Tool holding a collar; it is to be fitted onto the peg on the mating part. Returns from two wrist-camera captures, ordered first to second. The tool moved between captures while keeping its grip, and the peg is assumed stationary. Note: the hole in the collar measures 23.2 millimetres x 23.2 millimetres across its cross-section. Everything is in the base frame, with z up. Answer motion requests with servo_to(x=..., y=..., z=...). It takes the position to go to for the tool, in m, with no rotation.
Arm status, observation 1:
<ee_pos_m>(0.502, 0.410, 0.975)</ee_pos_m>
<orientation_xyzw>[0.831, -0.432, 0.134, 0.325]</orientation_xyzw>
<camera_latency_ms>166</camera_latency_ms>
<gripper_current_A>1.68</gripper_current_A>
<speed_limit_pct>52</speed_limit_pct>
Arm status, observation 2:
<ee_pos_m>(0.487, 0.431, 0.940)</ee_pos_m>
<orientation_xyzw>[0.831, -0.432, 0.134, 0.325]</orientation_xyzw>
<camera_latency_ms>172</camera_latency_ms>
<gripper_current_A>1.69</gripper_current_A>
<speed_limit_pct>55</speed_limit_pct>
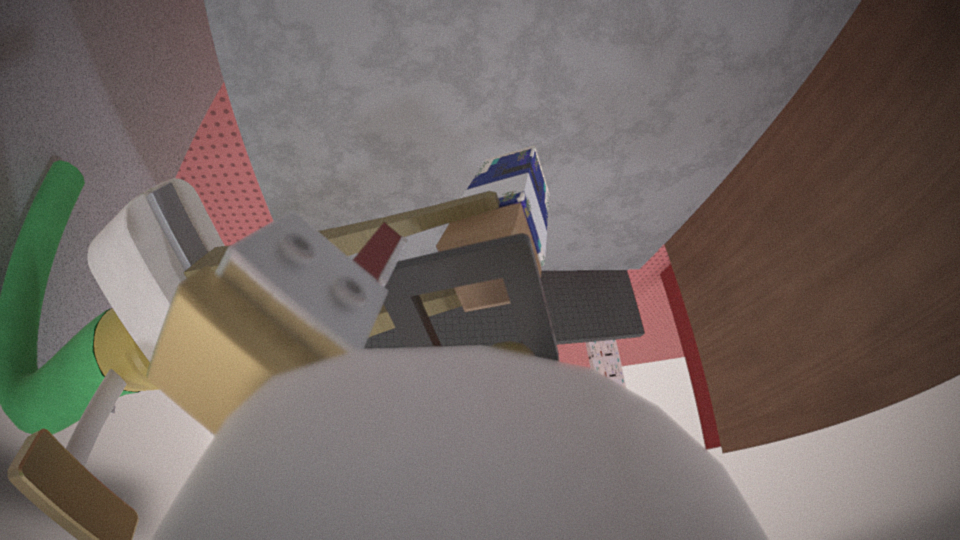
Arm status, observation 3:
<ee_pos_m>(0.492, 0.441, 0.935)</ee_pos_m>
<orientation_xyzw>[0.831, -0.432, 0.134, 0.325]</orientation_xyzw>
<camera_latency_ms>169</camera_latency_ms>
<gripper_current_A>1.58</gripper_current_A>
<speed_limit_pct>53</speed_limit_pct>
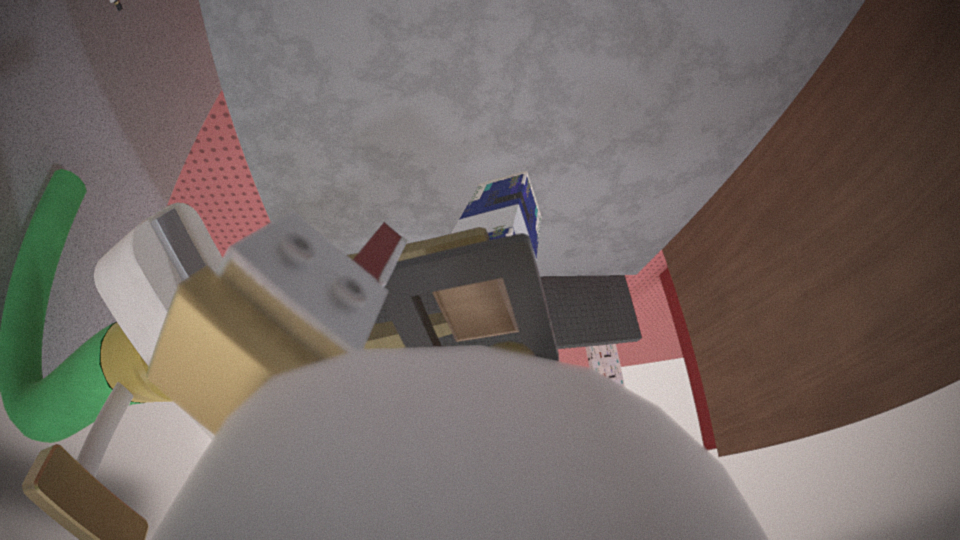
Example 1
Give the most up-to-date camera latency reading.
169 ms
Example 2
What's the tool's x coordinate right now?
0.492 m
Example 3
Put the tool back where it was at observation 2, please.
servo_to(x=0.487, y=0.431, z=0.940)
